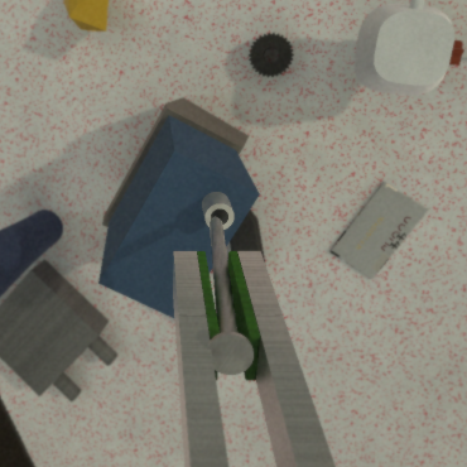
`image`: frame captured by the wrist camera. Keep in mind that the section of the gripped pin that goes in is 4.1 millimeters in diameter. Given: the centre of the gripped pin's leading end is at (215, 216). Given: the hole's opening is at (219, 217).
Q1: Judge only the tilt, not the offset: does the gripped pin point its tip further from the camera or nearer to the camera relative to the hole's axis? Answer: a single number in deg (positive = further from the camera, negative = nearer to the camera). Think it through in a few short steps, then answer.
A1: If it were straight, the gripped pin would be seen about 25° from end-on
It's seen about 22° from end-on
Its rear end leans 25 - 22 = 3° nearer to the camera, so its tip points further from the camera
Answer: 3
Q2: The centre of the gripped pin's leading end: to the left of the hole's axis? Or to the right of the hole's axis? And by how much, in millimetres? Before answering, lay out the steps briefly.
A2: Tip at (215, 216), hole at (219, 217)
Gap along the axis ≈ 0.2 mm
Pushed straight in, it lands at (215, 216)
Its miss has a component of 4.0 px to the left
Scale that way ≈ 3.14 px/mm
Offset = 4.0 / 3.14 = 1.3 mm
Answer: left, 1.3 mm
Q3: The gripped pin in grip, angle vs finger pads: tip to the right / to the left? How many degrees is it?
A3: right, 5°
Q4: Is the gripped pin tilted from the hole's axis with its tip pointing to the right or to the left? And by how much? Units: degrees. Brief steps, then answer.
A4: Tip at (215, 216)
50 mm back along its center line: (224, 299)
If it were straight, that would be at (241, 307)
The difference has a component of 14.6 px to the left
At about 4.38 px/mm, that's 14.6 / 4.38 = 3.3 mm
Its rear end leans asin(3.3 / 50) = 4° that way, so its tip points to the right
Answer: right, 4°
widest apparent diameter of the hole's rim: 18 px
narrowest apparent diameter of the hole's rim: 16 px
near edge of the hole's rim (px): (217, 209)
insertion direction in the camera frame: [0.00, -0.30, 0.95]
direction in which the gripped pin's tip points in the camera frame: [0.08, -0.26, 0.96]
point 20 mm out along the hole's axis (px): (228, 246)
